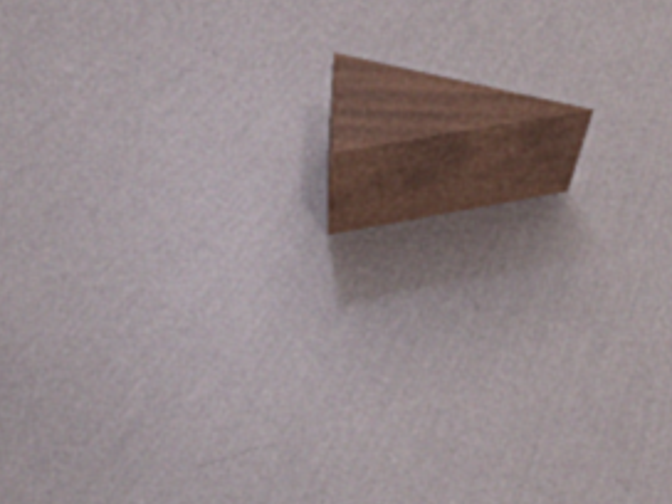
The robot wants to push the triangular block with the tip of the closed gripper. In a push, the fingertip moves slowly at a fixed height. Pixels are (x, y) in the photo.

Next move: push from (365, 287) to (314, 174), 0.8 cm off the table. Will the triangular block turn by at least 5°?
Yes.
